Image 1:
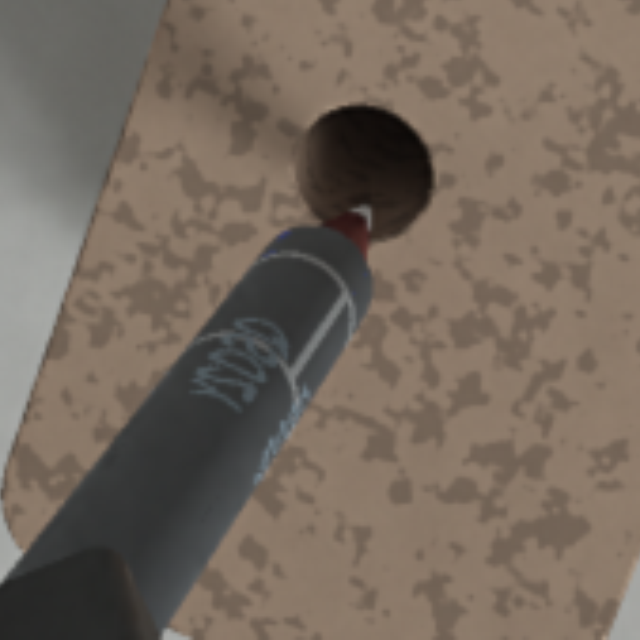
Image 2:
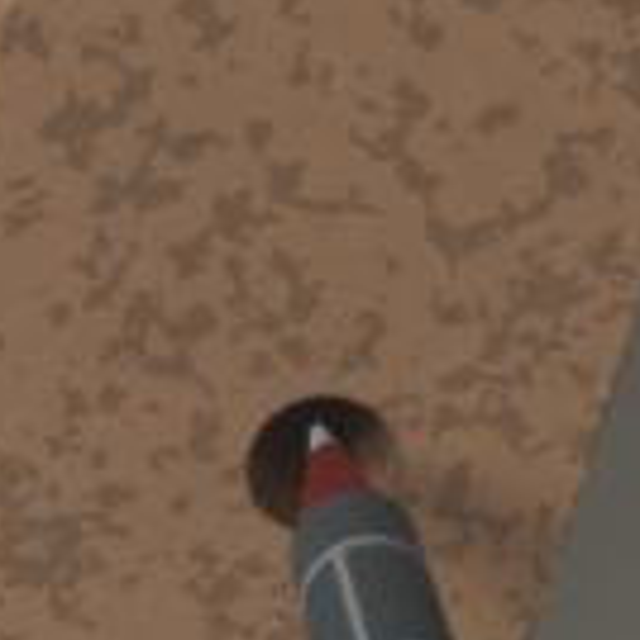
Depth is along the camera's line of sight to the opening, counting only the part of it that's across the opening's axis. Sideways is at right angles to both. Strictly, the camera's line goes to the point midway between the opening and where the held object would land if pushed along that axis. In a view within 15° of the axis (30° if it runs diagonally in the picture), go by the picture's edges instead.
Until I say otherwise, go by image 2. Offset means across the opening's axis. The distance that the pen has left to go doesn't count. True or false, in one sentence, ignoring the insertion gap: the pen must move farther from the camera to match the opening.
True, it must move farther from the camera.

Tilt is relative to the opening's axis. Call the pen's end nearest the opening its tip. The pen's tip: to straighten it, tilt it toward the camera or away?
Away, by 2.8°.

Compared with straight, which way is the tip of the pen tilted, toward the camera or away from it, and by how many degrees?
Toward the camera, 2.8°

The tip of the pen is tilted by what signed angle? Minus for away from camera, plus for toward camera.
+2.8°
